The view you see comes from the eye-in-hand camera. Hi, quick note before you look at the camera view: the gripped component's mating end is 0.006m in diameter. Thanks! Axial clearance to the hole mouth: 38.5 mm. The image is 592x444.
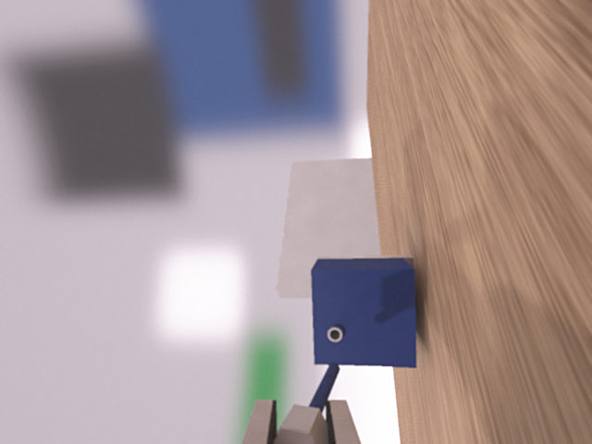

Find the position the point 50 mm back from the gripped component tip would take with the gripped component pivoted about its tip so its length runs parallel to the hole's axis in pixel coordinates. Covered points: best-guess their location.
(328, 433)

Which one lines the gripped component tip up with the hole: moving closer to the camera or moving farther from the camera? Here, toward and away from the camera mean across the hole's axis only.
Closer

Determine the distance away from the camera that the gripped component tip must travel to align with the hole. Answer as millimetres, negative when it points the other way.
-2.4

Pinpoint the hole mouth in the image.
(334, 334)

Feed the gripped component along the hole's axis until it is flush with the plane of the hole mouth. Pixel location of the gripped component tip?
(336, 338)

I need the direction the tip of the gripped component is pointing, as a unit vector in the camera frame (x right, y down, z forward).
[0.31, -0.04, 0.95]

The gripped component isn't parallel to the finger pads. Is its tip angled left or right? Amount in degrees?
Right, 17°

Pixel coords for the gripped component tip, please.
(334, 368)

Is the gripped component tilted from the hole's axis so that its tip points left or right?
Right

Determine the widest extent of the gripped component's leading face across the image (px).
13 px

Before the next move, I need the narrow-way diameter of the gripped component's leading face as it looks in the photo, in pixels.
11 px
